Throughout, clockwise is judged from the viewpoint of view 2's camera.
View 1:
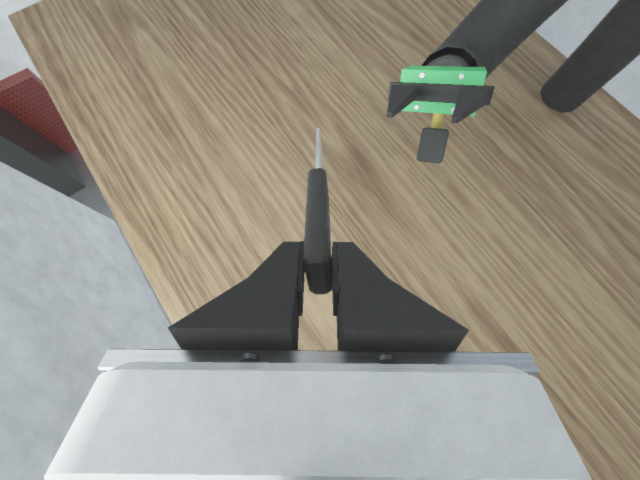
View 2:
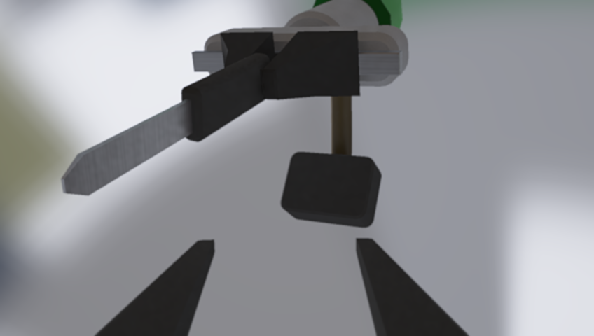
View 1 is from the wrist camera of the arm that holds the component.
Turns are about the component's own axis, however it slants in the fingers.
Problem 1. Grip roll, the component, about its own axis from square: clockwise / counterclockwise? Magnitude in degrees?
clockwise, 6.7°
